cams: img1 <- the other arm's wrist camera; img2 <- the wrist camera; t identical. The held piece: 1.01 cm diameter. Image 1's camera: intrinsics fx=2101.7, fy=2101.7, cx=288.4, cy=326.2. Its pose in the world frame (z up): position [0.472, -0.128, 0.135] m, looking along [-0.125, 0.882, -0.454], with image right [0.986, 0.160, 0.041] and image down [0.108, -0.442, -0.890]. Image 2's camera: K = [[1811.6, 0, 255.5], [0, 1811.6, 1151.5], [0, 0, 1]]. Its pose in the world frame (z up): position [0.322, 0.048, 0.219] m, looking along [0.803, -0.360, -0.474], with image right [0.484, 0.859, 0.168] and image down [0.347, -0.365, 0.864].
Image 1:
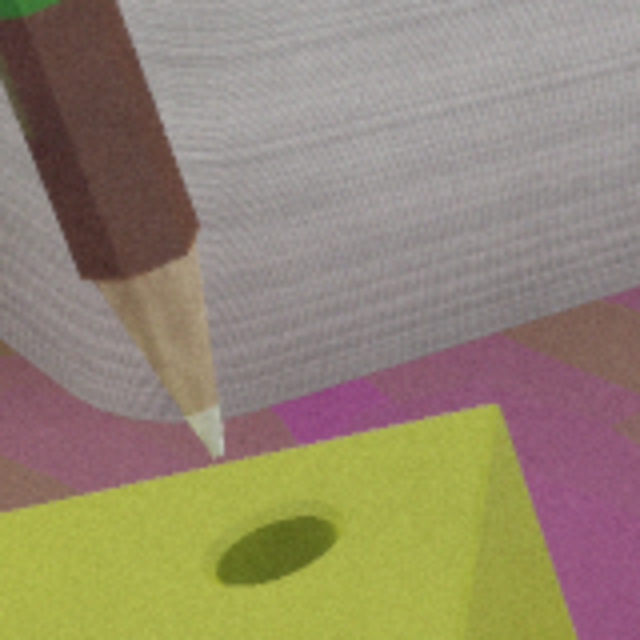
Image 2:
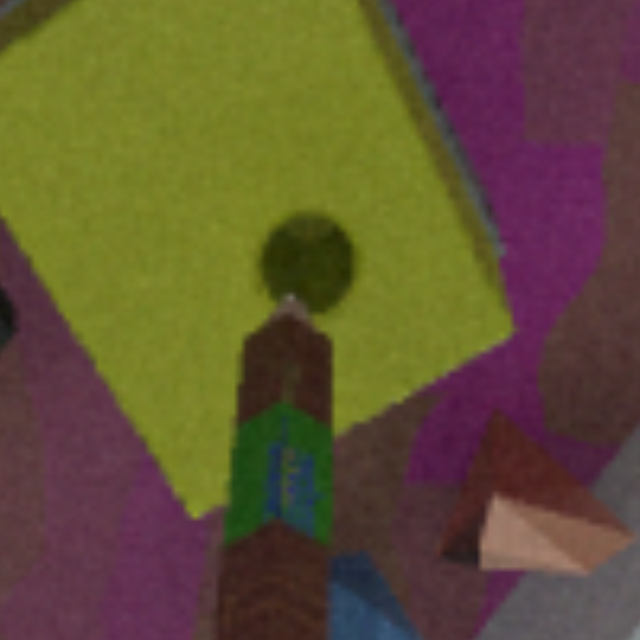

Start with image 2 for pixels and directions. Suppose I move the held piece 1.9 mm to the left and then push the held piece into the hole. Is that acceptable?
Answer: No. That move goes the wrong way. Shift the held piece 1.9 mm to the right. Then push it straight in.
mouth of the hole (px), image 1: (272, 542)
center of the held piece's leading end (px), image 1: (218, 453)
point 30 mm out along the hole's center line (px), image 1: (146, 219)
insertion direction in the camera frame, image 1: [0.32, 0.87, 0.38]
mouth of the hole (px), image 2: (308, 268)
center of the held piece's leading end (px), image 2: (290, 297)
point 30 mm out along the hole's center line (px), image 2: (308, 365)
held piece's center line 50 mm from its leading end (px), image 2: (280, 506)
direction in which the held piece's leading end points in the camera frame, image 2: [0.03, -0.70, 0.71]
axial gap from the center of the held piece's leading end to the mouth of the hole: 9.8 mm
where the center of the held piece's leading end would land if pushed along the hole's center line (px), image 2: (291, 268)
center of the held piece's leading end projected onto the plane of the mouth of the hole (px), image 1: (258, 555)

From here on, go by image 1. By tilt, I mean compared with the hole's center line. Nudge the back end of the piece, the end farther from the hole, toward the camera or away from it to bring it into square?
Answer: Away from it

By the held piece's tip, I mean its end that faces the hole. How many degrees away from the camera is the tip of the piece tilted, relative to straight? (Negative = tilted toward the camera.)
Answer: 1.7°

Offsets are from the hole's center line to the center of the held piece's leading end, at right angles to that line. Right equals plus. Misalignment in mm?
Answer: -1.4 mm

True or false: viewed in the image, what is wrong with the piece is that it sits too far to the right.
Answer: False
